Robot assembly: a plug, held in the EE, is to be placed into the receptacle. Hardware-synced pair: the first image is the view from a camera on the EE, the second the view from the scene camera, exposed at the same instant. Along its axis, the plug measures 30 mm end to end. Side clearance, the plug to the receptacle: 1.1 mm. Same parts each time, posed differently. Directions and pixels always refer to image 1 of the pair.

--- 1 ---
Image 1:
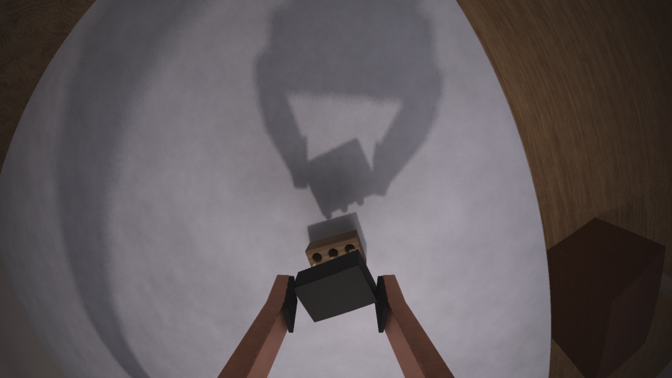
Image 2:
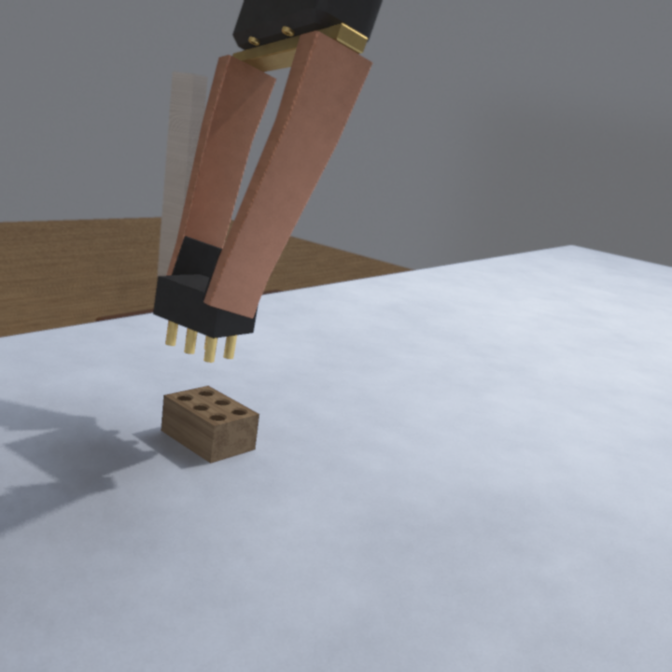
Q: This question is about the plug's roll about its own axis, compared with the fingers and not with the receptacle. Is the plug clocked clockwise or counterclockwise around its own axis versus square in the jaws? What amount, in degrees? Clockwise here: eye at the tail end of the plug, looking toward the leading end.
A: counterclockwise, 25.7 degrees
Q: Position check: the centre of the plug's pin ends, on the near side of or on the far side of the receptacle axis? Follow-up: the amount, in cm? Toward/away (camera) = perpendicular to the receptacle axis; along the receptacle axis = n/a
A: near side, 0.71 cm
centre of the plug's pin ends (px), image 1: (338, 267)

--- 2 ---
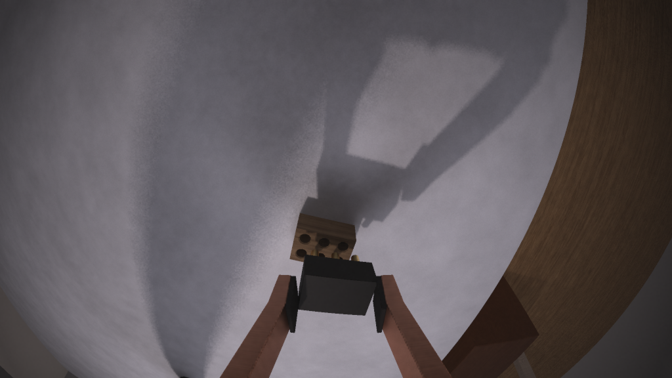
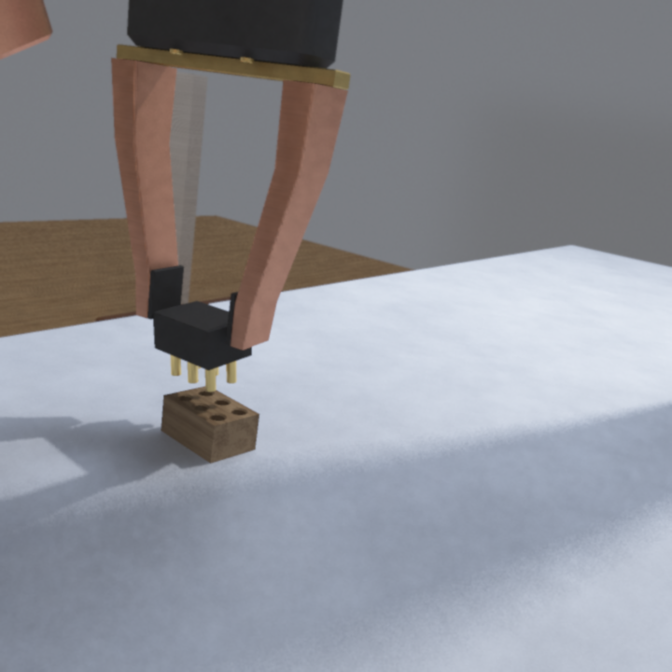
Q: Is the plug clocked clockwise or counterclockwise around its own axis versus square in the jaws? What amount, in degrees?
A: clockwise, 11.5 degrees
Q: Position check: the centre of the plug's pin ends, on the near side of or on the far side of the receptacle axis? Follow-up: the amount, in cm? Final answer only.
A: far side, 0.17 cm
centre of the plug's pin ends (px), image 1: (333, 263)

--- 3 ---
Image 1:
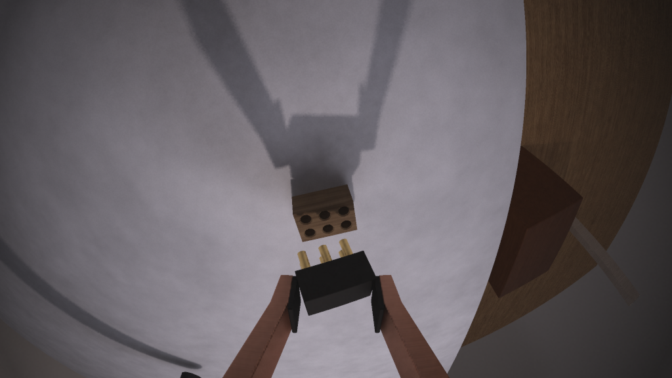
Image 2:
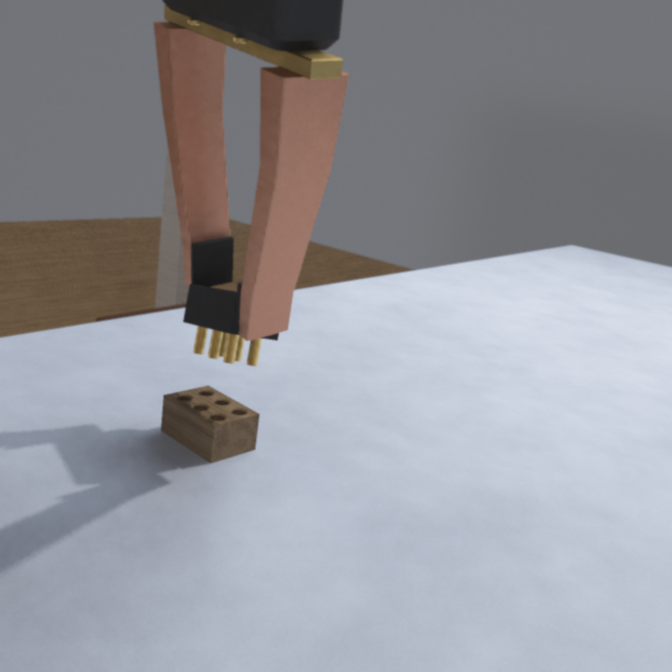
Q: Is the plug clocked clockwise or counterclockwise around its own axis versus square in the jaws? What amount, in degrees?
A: clockwise, 0.8 degrees
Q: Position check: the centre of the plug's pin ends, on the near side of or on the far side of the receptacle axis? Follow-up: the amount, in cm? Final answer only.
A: far side, 0.04 cm
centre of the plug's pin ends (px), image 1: (322, 252)

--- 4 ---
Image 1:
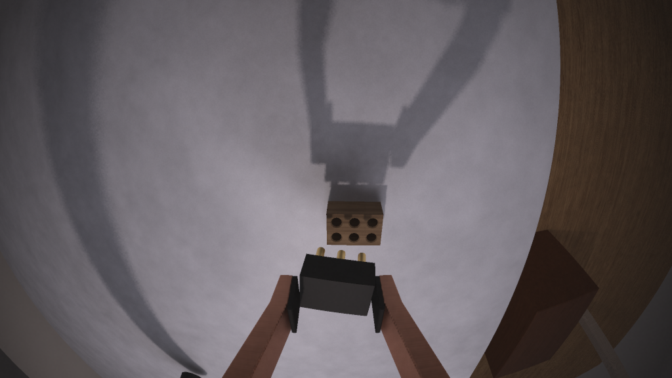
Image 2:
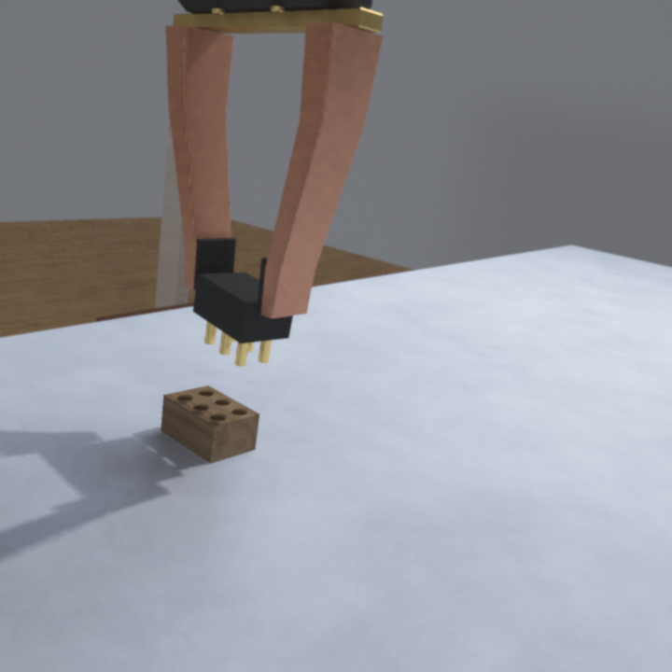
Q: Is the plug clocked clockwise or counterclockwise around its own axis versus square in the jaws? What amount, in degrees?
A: clockwise, 5.2 degrees
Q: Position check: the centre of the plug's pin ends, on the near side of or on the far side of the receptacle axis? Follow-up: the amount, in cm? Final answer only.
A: far side, 0.34 cm
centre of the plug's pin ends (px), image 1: (340, 260)
